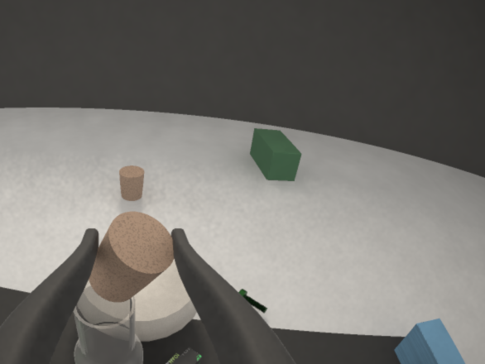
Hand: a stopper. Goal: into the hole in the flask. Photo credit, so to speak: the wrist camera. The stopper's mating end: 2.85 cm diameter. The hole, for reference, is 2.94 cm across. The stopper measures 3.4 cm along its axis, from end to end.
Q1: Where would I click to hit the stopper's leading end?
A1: (113, 277)
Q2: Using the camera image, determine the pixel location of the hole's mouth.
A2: (103, 303)
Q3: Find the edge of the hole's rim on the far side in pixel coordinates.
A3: (102, 282)
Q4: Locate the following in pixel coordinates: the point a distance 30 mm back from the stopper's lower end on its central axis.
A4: (139, 246)
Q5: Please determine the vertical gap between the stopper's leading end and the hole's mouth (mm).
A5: 16.8 mm
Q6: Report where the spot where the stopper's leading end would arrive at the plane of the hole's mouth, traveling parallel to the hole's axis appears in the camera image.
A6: (114, 300)
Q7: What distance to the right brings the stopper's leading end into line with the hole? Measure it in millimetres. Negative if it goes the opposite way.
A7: -5.6
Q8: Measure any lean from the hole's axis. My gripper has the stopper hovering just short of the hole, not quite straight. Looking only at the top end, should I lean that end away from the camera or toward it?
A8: Away from the camera.
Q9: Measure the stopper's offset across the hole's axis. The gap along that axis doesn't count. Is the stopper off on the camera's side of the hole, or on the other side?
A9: the other side
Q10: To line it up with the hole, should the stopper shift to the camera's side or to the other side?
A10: the camera's side
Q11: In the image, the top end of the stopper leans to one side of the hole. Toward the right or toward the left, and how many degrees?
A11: Toward the right, 22°
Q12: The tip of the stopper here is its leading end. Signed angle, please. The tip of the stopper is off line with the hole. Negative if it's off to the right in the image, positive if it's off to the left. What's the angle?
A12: 22°
